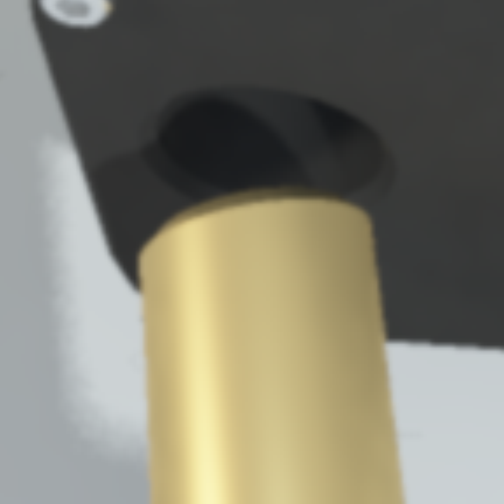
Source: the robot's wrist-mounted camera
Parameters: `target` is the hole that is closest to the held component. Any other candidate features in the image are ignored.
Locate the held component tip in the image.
(255, 224)

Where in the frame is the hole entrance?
(267, 158)

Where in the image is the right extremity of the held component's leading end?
(347, 212)

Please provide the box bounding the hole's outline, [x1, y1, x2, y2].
[152, 94, 381, 215]

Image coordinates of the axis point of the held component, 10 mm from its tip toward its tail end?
(266, 350)

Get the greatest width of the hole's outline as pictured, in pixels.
232

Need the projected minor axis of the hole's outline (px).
116

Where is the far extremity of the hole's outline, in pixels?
(255, 212)

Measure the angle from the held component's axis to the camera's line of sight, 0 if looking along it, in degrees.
71

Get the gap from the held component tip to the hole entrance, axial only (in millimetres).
5

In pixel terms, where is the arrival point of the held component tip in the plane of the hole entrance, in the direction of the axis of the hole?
(268, 167)

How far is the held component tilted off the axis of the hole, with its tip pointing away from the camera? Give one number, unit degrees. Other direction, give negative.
-6

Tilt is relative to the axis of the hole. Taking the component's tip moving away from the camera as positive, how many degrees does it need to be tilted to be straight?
6°

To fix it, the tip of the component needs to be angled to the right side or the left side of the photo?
It needs to be angled to the right side.

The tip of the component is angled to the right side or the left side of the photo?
It is angled to the left side.

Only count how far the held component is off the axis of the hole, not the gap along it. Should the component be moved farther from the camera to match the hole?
No

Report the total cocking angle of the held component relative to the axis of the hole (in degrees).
19
